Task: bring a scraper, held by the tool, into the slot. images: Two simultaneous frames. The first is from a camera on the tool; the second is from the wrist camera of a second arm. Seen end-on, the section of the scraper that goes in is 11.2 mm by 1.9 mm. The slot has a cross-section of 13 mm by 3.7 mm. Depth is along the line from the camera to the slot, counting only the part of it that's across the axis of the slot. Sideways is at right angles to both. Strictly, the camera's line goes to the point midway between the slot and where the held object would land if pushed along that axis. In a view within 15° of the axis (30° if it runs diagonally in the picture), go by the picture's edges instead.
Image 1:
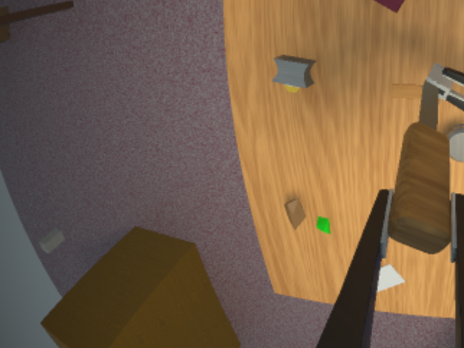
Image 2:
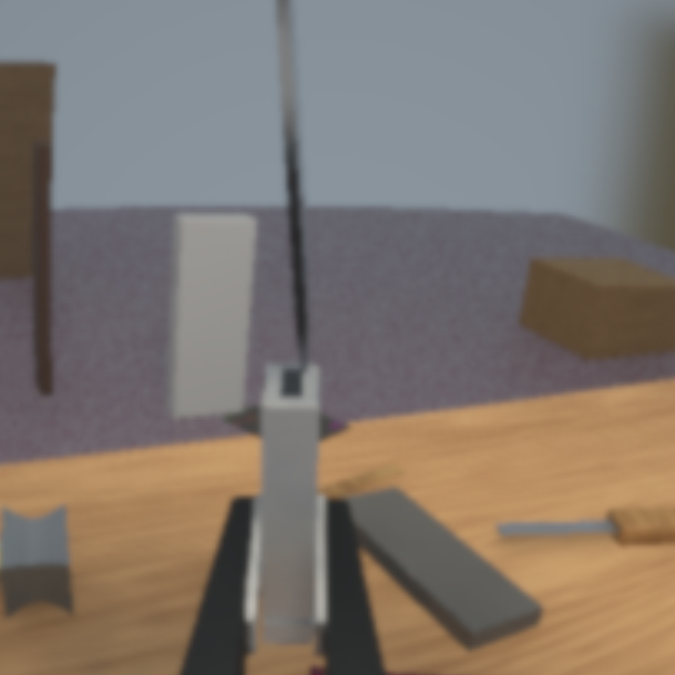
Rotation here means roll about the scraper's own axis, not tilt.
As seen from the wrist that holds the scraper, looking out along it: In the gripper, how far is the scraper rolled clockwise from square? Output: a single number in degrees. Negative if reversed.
27
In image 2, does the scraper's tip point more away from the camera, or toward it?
Away
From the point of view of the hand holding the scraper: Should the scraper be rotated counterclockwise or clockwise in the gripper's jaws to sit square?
Counterclockwise
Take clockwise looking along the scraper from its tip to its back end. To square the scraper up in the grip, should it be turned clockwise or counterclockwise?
Clockwise
